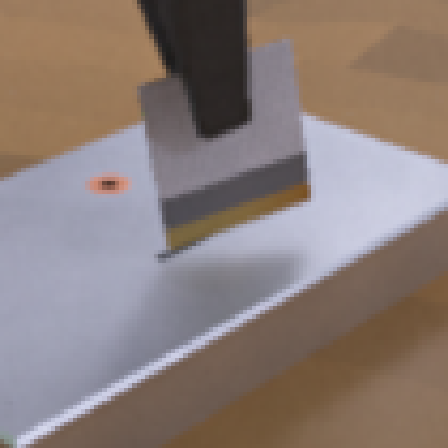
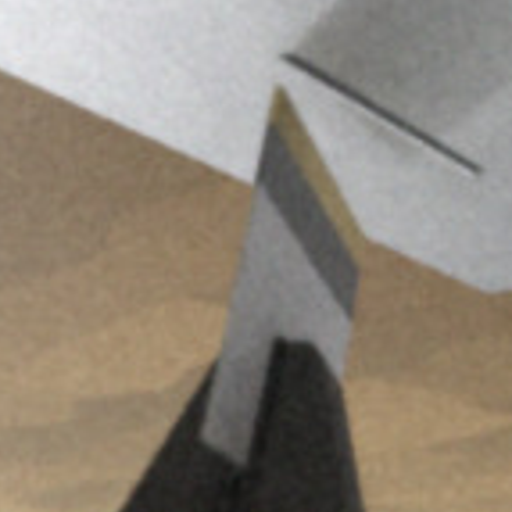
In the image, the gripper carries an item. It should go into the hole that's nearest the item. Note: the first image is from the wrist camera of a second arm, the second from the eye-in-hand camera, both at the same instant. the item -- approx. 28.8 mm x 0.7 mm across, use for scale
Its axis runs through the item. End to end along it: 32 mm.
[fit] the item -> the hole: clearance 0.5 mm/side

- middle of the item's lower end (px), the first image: (241, 224)
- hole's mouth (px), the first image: (215, 230)
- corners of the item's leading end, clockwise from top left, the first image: (170, 247), (308, 199), (309, 201), (171, 249)
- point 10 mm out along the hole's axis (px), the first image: (214, 181)
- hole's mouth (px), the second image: (391, 121)
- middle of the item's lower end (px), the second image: (324, 168)
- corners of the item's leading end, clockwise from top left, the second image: (276, 87), (284, 87), (364, 234), (357, 234)
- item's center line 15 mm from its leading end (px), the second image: (298, 310)
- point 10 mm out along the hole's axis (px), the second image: (381, 219)
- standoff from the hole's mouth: 3.9 mm
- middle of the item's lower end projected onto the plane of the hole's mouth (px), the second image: (329, 130)
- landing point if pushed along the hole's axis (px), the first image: (241, 243)

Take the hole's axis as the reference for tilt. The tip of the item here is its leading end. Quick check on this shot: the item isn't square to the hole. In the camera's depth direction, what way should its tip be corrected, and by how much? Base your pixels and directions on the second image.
Toward the camera, 8°

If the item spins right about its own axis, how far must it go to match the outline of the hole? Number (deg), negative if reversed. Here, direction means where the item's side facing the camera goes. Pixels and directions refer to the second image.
-23

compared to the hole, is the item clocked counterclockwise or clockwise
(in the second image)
clockwise

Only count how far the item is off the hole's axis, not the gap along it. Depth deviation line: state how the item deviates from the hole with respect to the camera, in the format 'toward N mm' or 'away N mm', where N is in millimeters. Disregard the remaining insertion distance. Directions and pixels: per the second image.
away 4.2 mm

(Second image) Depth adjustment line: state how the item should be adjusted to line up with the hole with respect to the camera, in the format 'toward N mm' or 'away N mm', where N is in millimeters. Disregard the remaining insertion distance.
toward 4.2 mm

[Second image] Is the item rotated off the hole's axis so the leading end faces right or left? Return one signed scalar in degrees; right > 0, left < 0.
3

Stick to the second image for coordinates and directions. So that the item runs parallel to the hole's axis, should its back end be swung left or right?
right

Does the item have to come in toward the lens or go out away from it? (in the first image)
out
